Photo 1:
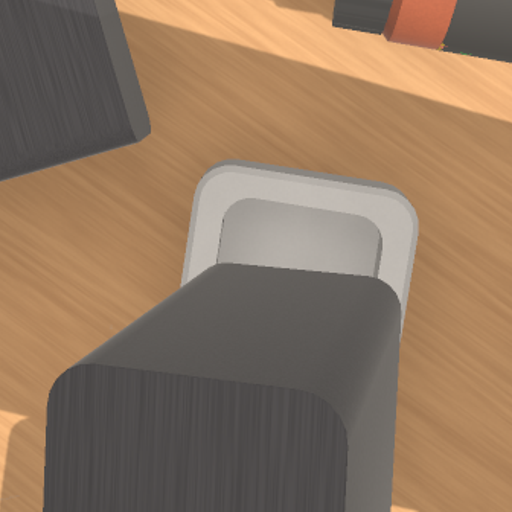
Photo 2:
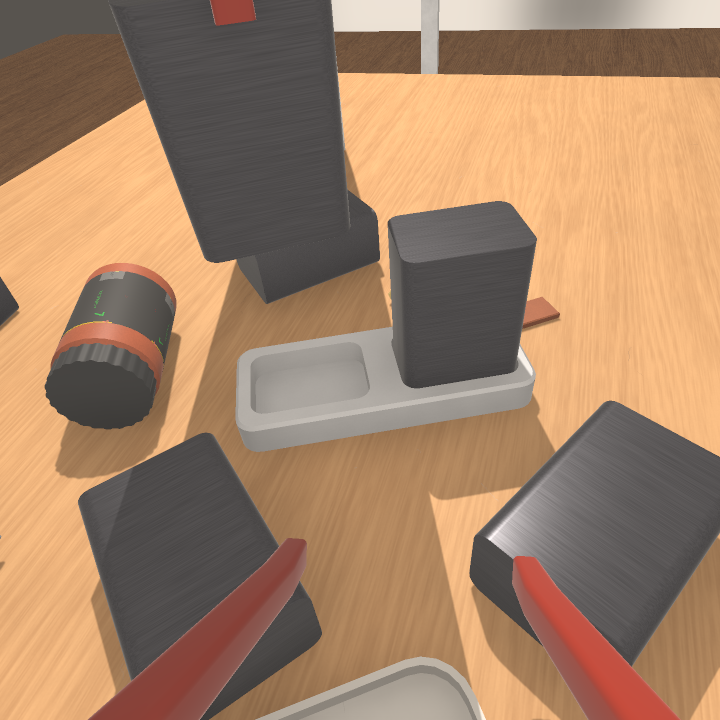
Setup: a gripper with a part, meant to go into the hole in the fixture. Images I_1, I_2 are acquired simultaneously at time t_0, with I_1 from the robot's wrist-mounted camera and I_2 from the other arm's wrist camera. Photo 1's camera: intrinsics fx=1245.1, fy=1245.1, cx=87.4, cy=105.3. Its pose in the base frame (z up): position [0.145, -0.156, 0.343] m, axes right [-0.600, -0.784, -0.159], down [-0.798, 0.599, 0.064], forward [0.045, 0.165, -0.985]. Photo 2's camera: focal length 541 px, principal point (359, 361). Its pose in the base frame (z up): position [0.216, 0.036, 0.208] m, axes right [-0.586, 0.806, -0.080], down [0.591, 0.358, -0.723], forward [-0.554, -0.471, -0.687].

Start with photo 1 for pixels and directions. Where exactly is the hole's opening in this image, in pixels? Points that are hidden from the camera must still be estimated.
(288, 316)
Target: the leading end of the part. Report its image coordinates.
(290, 415)
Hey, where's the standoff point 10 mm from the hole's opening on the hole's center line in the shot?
(288, 325)
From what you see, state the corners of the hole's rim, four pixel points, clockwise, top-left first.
(226, 193), (387, 219), (351, 439), (193, 409)
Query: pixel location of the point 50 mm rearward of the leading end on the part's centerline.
(237, 504)
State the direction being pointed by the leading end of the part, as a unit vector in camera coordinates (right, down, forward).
[0.32, -0.04, 0.95]
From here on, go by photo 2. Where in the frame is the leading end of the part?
(271, 217)
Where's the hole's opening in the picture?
(308, 375)
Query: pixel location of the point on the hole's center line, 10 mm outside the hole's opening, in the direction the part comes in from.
(305, 361)
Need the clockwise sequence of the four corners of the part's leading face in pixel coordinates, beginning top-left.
(196, 203), (330, 175), (354, 233), (204, 266)
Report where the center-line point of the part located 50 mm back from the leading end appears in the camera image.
(243, 89)
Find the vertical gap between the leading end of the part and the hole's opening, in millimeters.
88.2 mm
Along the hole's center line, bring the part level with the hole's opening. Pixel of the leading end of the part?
(305, 376)
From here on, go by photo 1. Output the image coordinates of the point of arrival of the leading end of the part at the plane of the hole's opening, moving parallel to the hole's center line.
(289, 310)
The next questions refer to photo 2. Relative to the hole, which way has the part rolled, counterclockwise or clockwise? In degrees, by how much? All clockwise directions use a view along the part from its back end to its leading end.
Counterclockwise, 6 deg
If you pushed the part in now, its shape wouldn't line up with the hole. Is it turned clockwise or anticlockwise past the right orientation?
It's turned anticlockwise past it.
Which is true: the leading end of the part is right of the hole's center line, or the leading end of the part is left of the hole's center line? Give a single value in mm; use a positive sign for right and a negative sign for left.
-1.5
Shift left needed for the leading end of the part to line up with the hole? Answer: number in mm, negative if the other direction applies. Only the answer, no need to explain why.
-1.5
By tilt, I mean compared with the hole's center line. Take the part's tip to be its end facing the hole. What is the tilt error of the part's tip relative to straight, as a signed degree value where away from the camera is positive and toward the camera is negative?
+9°
